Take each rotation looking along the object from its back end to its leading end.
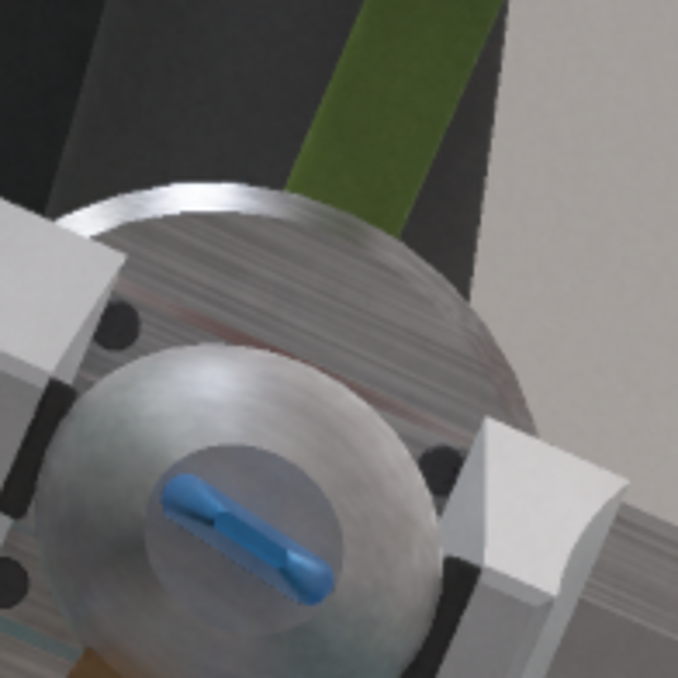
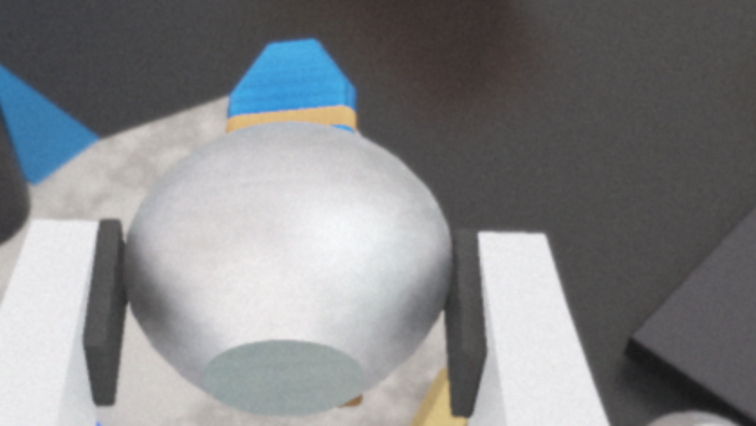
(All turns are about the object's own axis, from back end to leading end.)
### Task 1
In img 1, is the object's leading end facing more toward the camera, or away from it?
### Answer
toward
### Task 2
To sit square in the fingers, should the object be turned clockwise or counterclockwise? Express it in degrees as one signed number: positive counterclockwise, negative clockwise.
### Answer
-9.9
